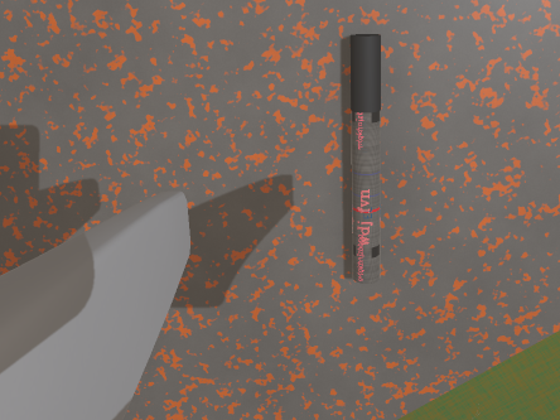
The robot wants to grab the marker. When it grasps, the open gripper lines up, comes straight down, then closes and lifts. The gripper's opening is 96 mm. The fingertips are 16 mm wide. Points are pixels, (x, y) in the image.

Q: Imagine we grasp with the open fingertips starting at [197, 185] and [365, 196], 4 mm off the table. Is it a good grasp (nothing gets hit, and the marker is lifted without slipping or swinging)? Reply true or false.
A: false
